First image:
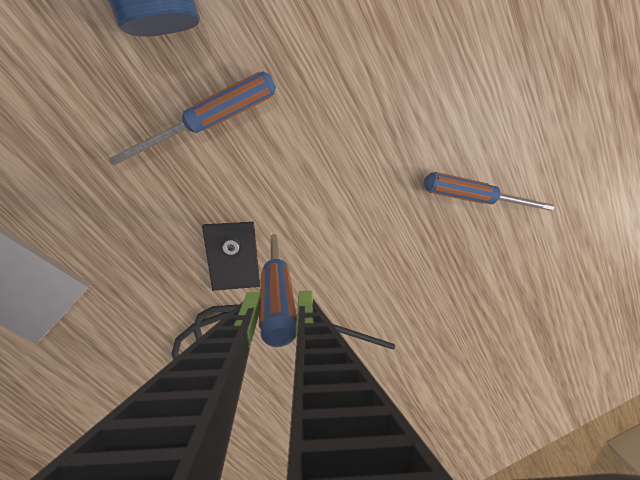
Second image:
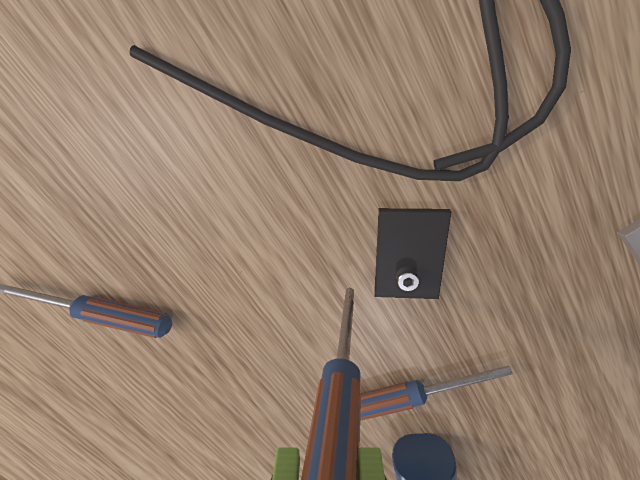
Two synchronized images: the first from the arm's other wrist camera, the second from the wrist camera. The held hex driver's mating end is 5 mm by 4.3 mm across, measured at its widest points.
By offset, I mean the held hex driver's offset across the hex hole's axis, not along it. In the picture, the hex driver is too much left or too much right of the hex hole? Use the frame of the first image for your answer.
Too much right
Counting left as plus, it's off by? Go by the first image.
-27 mm
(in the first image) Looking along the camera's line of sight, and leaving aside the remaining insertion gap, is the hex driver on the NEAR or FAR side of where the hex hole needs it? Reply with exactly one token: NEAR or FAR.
NEAR
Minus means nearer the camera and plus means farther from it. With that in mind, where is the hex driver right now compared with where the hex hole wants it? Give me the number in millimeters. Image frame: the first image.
-15 mm
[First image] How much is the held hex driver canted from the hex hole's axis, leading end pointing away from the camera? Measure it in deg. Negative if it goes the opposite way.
0.9
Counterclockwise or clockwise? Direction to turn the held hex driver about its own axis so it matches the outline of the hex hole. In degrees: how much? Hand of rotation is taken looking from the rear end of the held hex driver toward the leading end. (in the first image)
counterclockwise, 1.0°
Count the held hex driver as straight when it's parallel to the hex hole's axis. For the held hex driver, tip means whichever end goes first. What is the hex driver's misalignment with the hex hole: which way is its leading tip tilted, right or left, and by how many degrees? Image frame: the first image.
Left, 1.9 degrees
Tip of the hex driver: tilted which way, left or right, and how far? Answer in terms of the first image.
1.9° to the left
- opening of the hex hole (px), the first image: (230,247)
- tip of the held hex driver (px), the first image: (273,236)
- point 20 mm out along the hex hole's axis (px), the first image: (226,259)
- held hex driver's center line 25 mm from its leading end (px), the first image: (274,250)
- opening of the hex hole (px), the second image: (408,282)
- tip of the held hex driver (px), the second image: (350,291)
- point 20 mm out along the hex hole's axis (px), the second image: (415,306)
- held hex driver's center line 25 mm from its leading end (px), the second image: (346,321)
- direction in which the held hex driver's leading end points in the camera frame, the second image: [0.12, -0.40, 0.91]
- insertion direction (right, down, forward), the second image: [0.08, -0.39, 0.92]
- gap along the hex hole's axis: 0 mm
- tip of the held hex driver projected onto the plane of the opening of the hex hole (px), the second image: (350,290)
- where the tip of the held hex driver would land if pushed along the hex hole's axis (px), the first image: (273,236)
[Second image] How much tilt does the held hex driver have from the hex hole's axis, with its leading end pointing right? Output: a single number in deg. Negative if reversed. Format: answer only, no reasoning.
2.1
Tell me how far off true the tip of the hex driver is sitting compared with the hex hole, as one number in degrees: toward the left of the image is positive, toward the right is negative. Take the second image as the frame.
-2.1°
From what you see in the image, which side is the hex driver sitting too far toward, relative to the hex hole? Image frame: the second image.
The left
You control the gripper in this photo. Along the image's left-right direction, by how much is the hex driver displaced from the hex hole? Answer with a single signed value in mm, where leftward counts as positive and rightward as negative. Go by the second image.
+30 mm
